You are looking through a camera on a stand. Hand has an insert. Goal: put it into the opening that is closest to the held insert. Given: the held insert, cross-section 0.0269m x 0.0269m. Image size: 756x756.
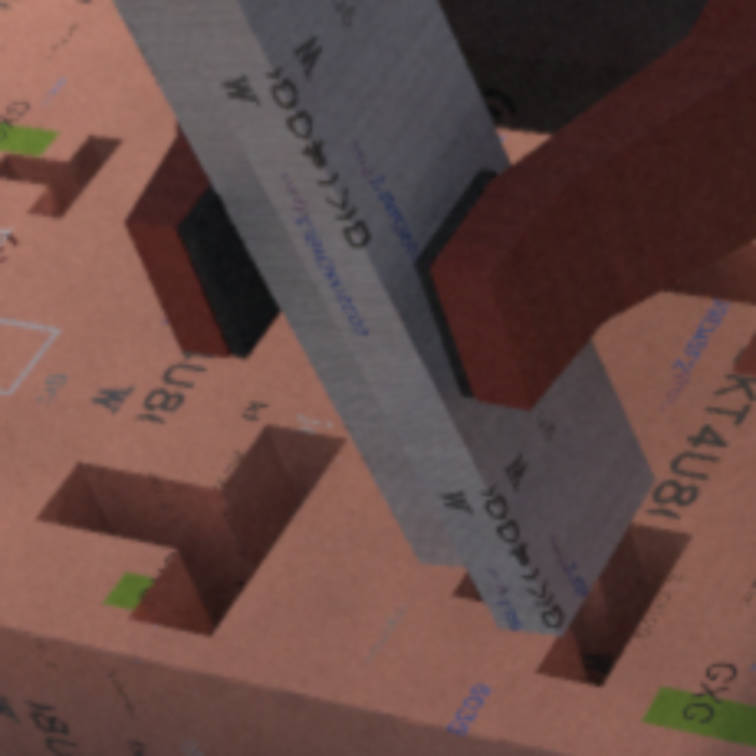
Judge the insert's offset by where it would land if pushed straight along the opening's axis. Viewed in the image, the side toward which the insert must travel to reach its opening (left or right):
Right
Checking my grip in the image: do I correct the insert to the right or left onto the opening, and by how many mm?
Right, 2.3 mm
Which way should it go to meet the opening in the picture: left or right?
Right
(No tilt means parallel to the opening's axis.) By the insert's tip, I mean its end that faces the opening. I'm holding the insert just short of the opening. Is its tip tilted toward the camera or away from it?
Toward the camera.
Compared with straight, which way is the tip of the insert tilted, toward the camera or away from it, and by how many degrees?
Toward the camera, 5°
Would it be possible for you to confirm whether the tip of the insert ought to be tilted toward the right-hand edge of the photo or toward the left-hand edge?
It ought to be tilted toward the left-hand edge.
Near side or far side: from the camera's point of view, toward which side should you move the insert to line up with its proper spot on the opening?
Far side
